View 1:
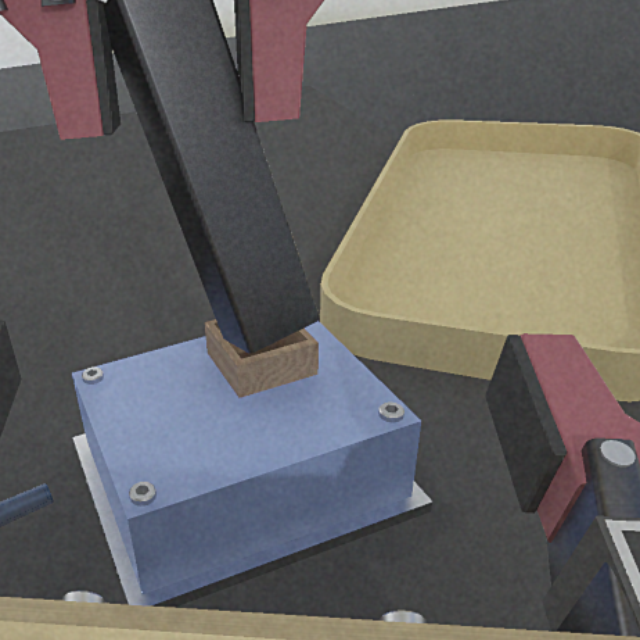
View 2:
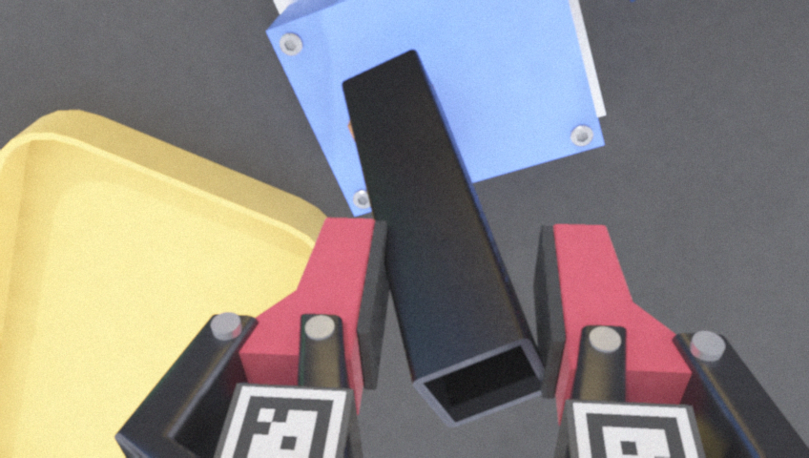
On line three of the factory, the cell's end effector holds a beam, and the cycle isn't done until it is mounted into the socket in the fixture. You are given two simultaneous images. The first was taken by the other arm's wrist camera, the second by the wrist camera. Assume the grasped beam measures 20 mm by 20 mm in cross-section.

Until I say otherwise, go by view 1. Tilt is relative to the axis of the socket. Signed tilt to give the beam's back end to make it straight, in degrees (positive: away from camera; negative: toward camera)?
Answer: -13°
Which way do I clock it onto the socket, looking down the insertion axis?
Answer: Clockwise
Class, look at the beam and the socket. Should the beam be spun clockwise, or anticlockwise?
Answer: clockwise
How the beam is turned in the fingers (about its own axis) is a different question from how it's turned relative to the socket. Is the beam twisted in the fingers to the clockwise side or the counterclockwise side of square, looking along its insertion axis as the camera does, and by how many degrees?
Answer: the counterclockwise side, 19 degrees
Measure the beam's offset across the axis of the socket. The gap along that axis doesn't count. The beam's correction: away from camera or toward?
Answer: Away from the camera.
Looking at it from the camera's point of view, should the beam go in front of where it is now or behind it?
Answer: behind
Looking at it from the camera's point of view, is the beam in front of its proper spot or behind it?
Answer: front
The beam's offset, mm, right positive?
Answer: 3 mm
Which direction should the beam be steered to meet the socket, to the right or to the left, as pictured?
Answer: It should be steered to the left.
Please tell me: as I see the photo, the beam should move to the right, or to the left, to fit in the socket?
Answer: To the left
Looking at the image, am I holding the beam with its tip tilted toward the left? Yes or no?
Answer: No
